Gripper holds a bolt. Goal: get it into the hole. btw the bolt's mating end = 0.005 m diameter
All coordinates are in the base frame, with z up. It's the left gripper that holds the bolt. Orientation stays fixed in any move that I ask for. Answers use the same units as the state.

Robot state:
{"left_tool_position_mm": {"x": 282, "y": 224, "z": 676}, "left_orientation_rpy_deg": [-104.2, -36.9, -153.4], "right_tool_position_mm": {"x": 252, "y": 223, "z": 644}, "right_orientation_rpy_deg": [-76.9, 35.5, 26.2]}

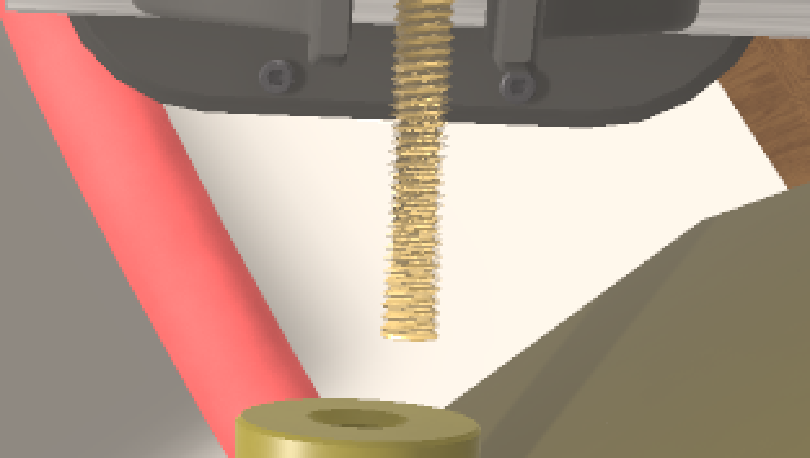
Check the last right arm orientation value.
[-76.9, 35.5, 26.2]
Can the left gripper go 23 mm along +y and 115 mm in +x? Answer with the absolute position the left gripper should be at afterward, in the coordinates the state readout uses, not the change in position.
{"x": 397, "y": 247, "z": 676}
